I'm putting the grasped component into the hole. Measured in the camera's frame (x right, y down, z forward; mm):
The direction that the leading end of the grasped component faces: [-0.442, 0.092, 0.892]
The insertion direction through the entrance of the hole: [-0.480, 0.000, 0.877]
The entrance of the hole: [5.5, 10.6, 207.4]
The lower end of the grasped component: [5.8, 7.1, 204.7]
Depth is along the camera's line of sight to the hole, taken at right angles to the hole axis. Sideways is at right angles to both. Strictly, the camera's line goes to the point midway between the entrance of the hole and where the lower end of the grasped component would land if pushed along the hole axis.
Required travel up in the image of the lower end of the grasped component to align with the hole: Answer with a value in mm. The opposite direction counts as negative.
-3.4
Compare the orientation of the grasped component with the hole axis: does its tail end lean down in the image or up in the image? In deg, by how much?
5° up
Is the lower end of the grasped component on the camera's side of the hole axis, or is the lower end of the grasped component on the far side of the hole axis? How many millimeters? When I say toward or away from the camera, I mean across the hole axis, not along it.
1.3 mm to the camera's side
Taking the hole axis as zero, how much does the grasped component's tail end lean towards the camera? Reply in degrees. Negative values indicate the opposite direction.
3
